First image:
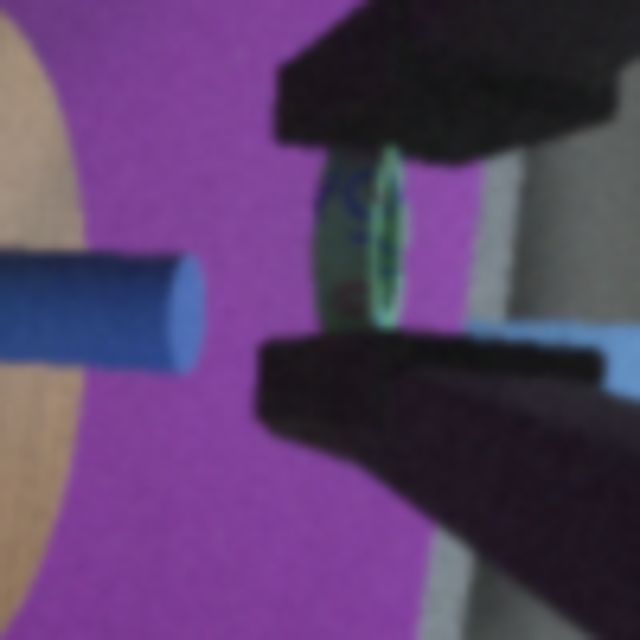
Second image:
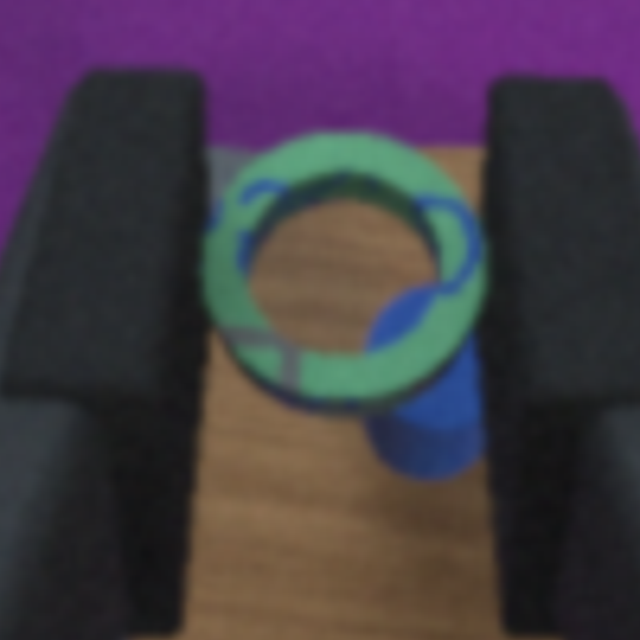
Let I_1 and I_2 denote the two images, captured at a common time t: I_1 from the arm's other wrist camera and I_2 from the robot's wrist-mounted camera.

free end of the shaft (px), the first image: (188, 314)
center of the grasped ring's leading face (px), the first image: (331, 242)
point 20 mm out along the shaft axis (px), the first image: (366, 324)
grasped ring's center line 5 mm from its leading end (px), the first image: (376, 244)
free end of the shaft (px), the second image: (441, 355)
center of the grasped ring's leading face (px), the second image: (343, 289)
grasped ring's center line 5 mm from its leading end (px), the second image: (343, 268)
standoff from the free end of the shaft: 15.4 mm
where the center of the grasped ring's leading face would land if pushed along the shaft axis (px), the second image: (343, 344)
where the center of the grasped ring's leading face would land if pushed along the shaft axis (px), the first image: (196, 237)

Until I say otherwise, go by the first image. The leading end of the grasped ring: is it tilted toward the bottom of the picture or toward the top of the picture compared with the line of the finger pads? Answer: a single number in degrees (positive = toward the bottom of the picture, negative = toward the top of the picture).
0

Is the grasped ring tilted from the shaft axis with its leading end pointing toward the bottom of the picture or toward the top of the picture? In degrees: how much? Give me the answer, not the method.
0°

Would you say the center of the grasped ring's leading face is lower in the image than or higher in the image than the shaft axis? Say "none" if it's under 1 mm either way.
higher

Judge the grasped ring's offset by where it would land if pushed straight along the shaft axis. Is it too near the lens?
No

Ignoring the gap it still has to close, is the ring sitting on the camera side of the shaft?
No
